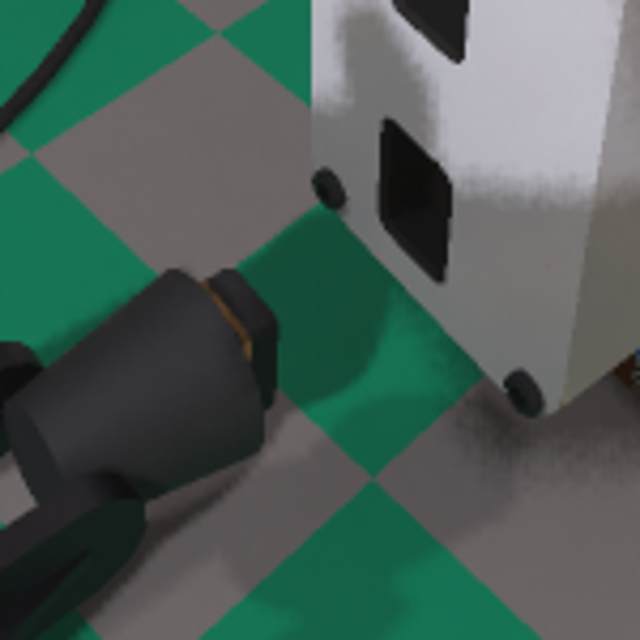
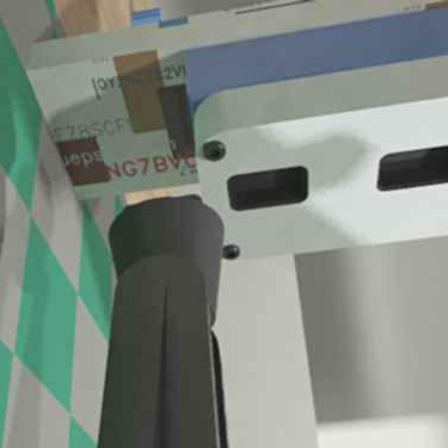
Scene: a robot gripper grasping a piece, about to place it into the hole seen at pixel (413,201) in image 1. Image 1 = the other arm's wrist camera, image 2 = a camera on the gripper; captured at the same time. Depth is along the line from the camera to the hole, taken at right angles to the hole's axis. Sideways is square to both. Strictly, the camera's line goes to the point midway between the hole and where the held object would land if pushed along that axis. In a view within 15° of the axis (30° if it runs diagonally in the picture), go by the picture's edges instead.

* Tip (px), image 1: [253, 335]
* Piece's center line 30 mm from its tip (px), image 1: [63, 452]
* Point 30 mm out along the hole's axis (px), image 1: [223, 321]
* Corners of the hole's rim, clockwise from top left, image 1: [386, 118], [448, 178], [440, 283], [381, 222]
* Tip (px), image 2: [165, 215]
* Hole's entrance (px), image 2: [268, 189]
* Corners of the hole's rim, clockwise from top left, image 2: [229, 178], [304, 167], [305, 200], [233, 209]
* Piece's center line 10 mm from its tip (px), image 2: [166, 243]
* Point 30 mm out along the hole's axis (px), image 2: [280, 269]
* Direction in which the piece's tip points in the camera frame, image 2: [-0.06, -0.78, 0.63]
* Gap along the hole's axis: 17.4 mm
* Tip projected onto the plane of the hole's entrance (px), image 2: [164, 170]
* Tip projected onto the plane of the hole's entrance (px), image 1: [352, 271]

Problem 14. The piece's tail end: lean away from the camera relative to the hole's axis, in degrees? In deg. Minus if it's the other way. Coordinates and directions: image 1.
-2

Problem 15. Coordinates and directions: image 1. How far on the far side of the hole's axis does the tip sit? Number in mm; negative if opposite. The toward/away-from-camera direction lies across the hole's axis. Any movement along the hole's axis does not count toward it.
30.0

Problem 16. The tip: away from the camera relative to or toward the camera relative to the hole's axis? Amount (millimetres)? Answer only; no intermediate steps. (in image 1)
Away, 30.0 mm

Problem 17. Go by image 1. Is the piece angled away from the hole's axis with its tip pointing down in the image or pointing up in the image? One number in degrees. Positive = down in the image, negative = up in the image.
1

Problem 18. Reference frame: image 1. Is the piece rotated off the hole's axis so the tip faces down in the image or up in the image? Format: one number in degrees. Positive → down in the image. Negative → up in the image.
1

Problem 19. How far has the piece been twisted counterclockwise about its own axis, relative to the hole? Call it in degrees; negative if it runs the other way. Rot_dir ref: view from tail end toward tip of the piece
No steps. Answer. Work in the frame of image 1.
0

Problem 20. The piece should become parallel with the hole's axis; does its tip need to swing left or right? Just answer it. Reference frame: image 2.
Right

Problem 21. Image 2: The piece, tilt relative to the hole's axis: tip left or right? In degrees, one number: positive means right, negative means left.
-2
